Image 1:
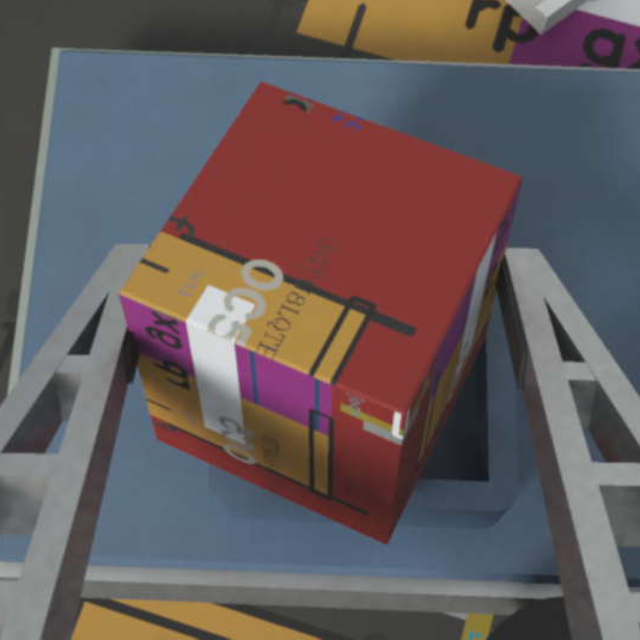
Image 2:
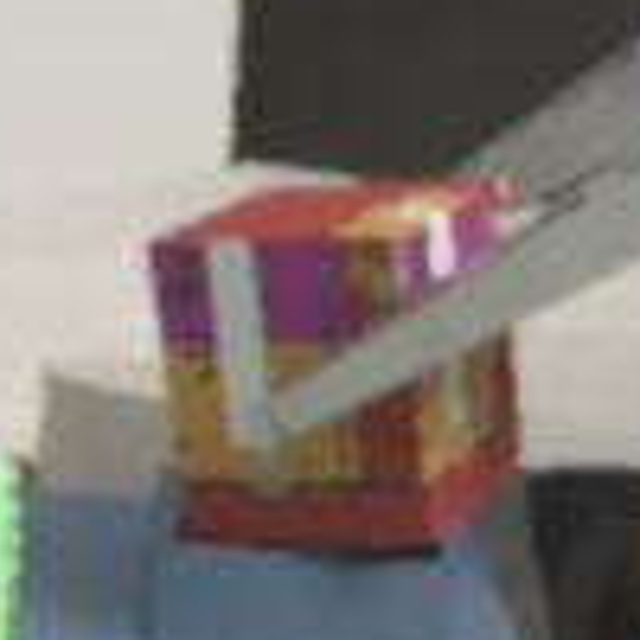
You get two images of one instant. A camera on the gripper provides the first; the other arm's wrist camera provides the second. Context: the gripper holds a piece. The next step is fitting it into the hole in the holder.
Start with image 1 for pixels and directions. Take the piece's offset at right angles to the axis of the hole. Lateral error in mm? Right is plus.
-5.4 mm
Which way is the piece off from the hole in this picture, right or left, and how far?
Left, 5.4 mm
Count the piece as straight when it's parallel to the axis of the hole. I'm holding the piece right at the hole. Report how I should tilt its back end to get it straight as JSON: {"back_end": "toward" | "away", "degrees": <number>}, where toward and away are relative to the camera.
{"back_end": "toward", "degrees": 11}
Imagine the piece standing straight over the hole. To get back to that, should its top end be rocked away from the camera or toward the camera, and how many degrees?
Toward the camera, 11 degrees.
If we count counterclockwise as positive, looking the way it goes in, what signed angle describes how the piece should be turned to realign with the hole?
24°
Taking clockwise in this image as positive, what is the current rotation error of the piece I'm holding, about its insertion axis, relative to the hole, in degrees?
+24°
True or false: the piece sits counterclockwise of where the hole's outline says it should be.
False.
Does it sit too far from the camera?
No.
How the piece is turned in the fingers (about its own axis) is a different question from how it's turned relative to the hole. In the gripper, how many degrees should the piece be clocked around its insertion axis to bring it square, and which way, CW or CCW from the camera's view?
25° CCW
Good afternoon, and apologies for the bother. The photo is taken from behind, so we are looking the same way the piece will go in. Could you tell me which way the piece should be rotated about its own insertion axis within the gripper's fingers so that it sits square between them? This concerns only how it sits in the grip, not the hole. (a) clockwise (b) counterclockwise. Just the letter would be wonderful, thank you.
b
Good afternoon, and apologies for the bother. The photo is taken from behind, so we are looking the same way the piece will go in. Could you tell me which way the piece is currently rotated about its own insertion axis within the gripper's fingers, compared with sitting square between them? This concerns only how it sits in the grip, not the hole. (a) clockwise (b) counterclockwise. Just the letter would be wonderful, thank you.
a
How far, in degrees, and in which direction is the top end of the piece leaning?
3° to the left
